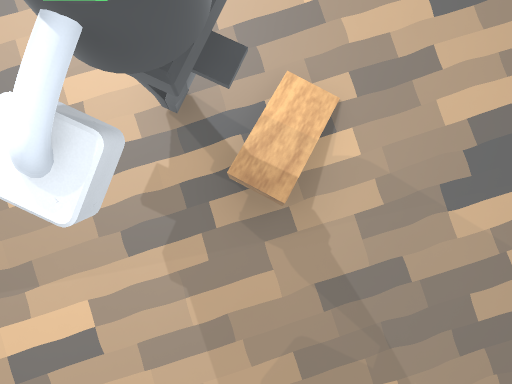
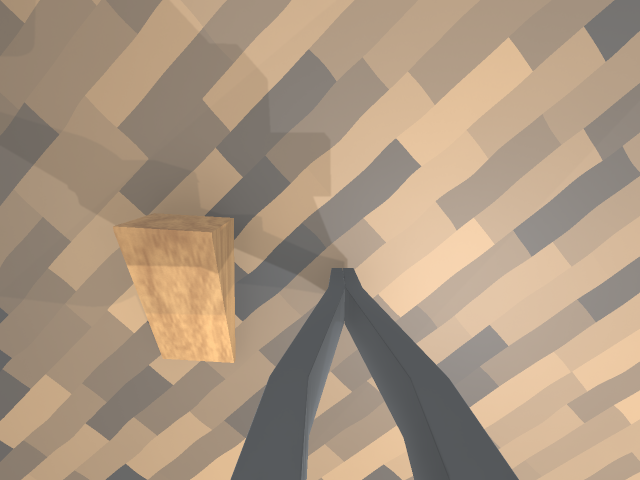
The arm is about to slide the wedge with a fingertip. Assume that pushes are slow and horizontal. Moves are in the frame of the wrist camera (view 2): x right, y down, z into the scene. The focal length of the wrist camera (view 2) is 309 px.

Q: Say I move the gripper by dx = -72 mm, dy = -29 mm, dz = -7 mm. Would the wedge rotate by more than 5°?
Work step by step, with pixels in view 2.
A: The push goes from (342, 284) to (201, 229).
In view 2, it goes mostly left.
The center of mass is at (187, 278). Projected to the push's height, it's at (191, 275).
The push's line passes above the center of mass.
Pushing left, above the center of mass, turns it counterclockwise.
Answer: Yes.
